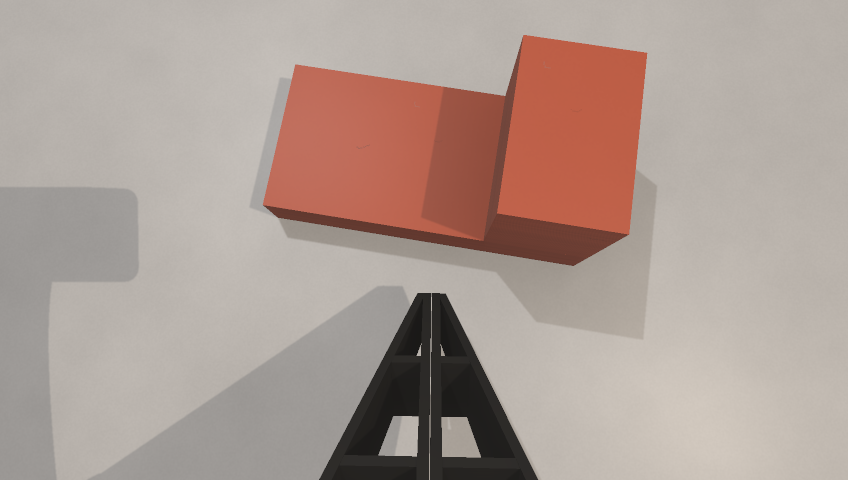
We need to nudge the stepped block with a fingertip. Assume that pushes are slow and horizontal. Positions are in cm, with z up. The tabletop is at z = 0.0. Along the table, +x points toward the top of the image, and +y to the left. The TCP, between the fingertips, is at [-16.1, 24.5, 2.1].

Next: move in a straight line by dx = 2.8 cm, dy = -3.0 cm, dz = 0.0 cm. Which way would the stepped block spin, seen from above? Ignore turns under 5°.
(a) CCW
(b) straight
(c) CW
a

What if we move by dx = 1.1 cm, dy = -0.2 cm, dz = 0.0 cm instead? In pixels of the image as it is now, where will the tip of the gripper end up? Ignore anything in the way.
[438, 278]

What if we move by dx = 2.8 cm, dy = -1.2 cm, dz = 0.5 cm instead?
[471, 218]

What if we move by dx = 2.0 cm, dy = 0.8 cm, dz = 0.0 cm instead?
[405, 247]
